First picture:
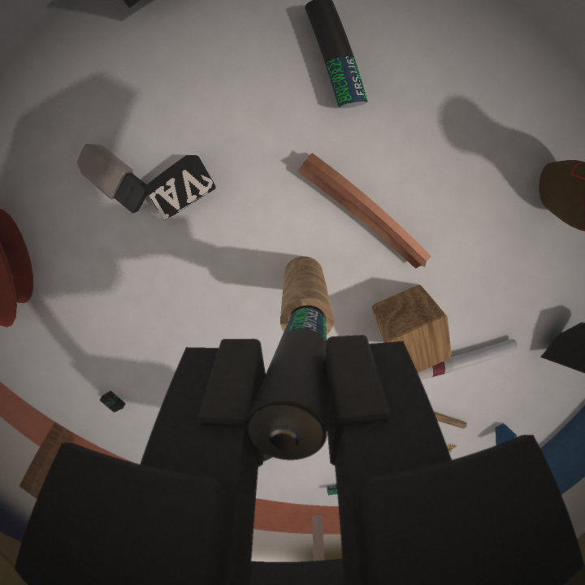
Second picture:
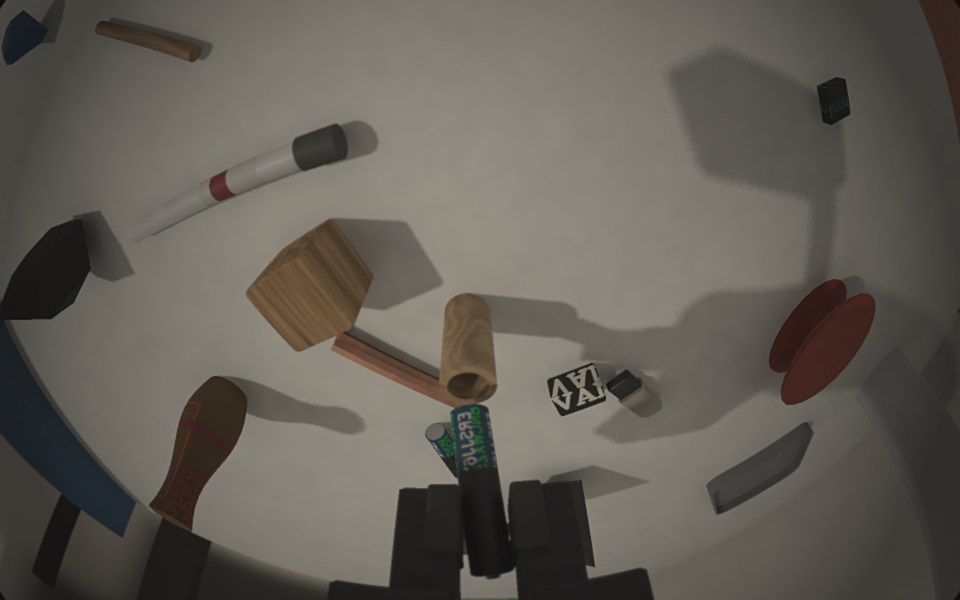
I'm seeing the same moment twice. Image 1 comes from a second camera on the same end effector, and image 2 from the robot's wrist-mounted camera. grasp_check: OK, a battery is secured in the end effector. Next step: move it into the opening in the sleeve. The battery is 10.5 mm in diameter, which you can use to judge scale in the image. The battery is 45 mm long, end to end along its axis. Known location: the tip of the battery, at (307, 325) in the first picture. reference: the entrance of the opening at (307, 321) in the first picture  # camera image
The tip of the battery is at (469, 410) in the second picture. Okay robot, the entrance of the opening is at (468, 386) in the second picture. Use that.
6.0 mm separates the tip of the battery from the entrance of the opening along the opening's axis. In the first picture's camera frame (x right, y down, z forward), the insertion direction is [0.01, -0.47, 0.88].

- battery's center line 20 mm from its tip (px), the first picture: (301, 356)
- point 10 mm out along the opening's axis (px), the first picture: (308, 342)
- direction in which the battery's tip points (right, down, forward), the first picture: [0.11, -0.20, 0.97]
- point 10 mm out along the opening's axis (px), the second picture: (468, 415)
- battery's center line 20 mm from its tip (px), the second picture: (479, 482)
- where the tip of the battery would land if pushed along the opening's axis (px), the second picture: (469, 393)
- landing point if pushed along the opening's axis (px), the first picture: (306, 313)
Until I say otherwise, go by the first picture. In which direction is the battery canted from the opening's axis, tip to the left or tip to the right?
right
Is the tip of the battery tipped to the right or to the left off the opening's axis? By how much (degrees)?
right, 5°
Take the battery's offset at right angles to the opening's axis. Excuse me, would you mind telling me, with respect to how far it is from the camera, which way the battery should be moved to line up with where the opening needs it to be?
Farther from the camera
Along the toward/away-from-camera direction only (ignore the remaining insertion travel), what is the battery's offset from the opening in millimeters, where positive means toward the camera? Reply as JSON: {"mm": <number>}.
{"mm": 3.0}
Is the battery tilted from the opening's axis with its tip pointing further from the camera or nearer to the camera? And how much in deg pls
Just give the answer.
further, 17°
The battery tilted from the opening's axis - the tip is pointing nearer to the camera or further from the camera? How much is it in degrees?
further, 17°
